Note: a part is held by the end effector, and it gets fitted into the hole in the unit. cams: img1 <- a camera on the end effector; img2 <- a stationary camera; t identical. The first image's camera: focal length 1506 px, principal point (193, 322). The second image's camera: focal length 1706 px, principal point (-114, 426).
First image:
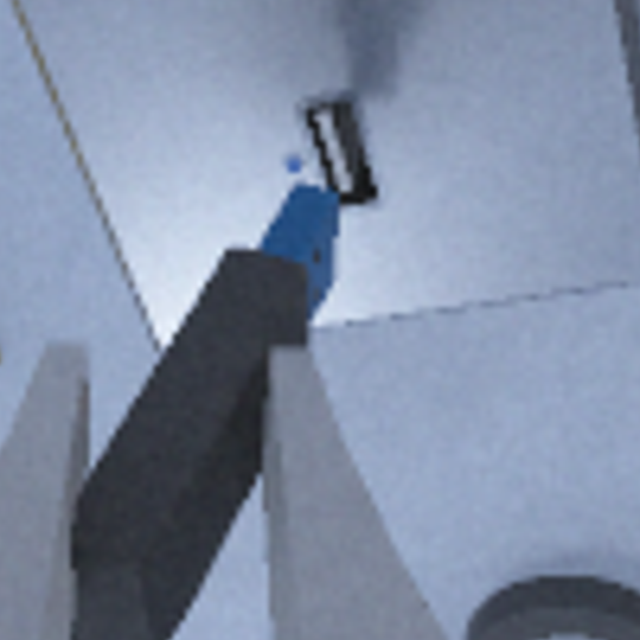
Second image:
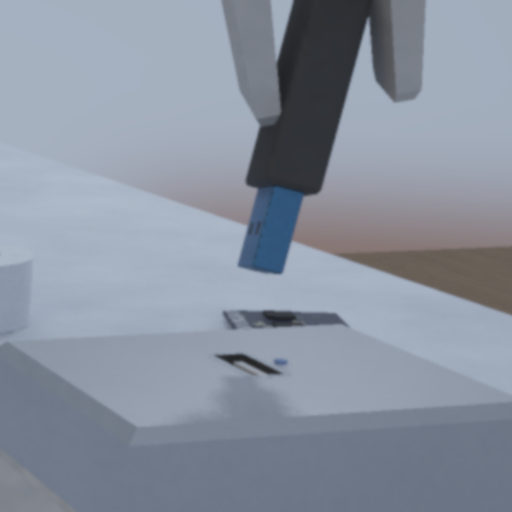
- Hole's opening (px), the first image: (342, 154)
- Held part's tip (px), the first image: (317, 229)
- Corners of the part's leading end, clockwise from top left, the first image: (295, 178), (339, 190), (337, 278), (295, 266)
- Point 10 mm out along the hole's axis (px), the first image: (328, 204)
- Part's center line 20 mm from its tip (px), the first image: (237, 372)
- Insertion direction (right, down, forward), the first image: [0.21, -0.59, 0.78]
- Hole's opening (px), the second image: (248, 364)
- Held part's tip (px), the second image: (259, 270)
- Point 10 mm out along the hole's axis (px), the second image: (253, 297)
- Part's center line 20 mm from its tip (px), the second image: (295, 135)
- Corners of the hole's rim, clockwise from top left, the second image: (212, 355), (243, 353), (285, 374), (253, 376)
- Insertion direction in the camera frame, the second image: [-0.02, 0.96, 0.28]
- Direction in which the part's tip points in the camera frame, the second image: [-0.24, 0.97, 0.10]
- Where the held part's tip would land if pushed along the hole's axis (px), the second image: (251, 363)
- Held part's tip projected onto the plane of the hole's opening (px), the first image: (336, 158)

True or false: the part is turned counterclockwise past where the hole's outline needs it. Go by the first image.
False

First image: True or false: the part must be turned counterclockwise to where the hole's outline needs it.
True

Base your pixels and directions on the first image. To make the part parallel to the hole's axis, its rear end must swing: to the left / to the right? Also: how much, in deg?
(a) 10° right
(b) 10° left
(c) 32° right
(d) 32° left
a

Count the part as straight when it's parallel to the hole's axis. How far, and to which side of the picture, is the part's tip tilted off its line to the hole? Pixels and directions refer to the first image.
10° to the right

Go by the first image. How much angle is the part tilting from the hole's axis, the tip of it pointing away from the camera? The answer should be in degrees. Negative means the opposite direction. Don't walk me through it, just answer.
-13

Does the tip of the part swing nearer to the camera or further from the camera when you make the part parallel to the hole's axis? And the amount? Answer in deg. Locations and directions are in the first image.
13° further

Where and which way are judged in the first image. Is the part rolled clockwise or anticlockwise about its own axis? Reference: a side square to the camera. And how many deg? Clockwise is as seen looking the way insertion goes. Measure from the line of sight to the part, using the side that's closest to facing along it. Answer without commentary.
20° anticlockwise
